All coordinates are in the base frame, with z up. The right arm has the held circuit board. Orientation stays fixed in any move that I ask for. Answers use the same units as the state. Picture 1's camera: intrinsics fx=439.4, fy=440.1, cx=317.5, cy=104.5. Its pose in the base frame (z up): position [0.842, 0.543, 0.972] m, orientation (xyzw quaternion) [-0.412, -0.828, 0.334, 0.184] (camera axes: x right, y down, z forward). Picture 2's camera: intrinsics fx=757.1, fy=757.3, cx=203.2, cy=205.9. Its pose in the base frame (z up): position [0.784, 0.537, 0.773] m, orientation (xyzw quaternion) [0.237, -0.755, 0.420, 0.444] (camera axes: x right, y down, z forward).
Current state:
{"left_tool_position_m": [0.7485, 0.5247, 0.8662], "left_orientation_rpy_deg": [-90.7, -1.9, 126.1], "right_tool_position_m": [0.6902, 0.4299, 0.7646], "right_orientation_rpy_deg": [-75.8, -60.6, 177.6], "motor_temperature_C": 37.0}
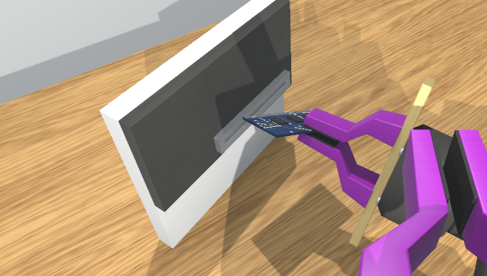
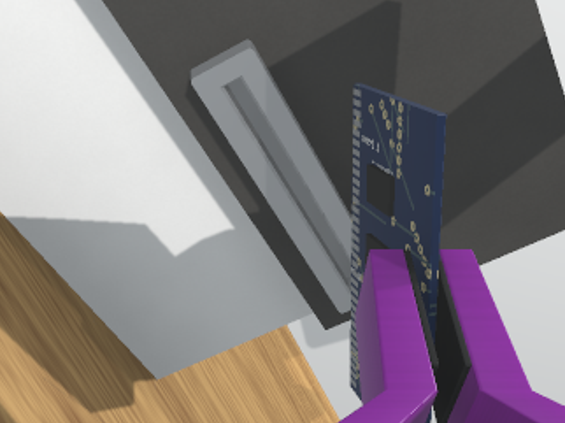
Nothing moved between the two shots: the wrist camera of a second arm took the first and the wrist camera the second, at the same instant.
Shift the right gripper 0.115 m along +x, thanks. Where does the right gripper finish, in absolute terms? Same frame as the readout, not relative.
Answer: [0.8052, 0.4299, 0.7646]
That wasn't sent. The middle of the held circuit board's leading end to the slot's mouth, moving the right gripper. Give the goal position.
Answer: [0.6927, 0.4086, 0.7564]
